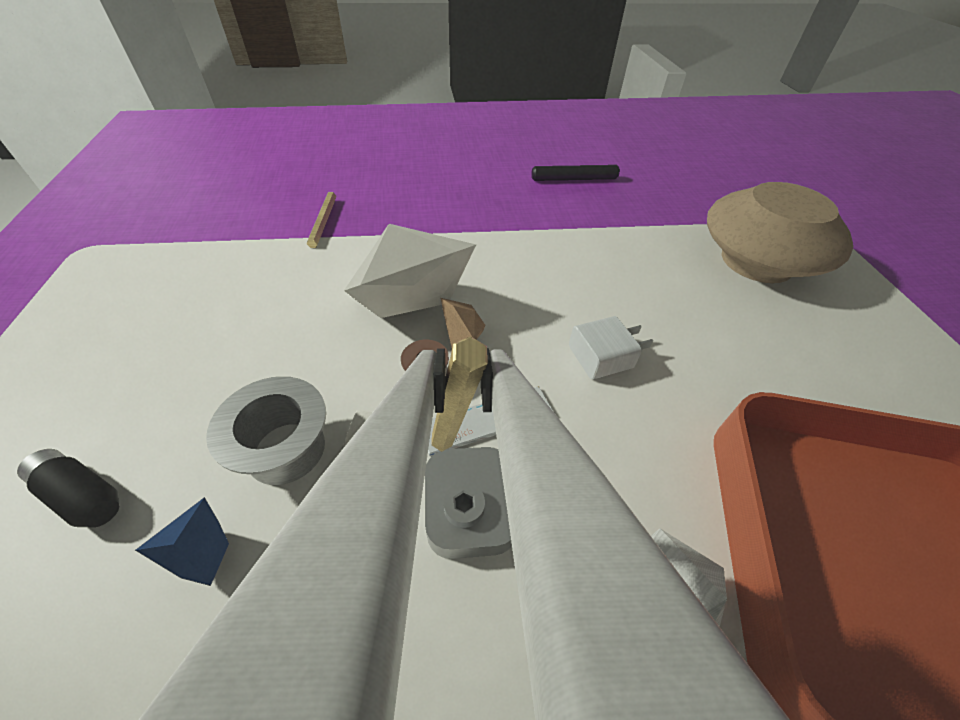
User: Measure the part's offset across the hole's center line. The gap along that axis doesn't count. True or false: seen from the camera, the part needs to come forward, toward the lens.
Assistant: True

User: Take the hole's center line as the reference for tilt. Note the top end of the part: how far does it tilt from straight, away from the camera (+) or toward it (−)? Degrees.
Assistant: -15°

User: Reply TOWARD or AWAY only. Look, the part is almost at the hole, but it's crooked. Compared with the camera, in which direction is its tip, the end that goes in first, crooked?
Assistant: AWAY

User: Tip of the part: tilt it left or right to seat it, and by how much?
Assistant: Right by 7°

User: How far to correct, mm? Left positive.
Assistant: -8 mm
